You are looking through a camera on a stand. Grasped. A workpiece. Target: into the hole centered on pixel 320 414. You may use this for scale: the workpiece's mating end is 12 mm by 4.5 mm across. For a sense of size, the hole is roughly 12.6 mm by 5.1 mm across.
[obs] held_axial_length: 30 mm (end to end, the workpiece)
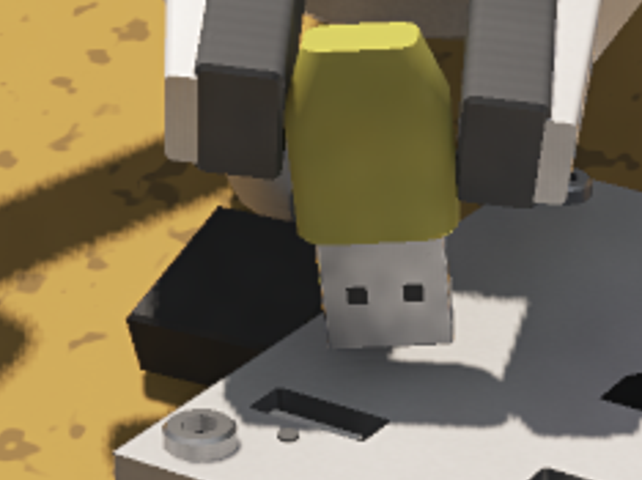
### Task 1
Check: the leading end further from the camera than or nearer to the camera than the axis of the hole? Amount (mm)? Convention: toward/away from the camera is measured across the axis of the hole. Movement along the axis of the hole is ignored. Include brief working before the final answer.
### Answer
Leading end at (392, 337), hole at (320, 414)
Gap along the axis ≈ 3.1 mm
Pushed straight in, it lands at (391, 366)
Its miss has a component of 48.5 px further from the camera
Scale that way ≈ 4.89 px/mm
Offset = 48.5 / 4.89 = 9.9 mm
=> further, 9.9 mm
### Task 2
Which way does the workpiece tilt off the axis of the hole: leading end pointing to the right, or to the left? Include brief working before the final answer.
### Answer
Leading end at (392, 337)
30 mm back along its center line: (360, 38)
If it were straight, that would be at (393, 38)
The difference has a component of 33.0 px to the left
At about 11.24 px/mm, that's 33.0 / 11.24 = 2.9 mm
Its back end leans asin(2.9 / 30) = 6° that way, so its leading end points to the right
=> right
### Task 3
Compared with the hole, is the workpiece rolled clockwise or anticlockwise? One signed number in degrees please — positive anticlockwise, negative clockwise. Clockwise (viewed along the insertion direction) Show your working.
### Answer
Across its leading end, its midline runs from (329, 341) to (454, 334)
Matched to the hole, that would run from (338, 327) to (446, 348)
So it's rolled about 29° anticlockwise
=> 29
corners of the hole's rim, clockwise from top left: (247, 407), (278, 386), (392, 420), (363, 442)
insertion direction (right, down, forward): [-0.08, 0.85, 0.52]
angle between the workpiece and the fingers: 68°
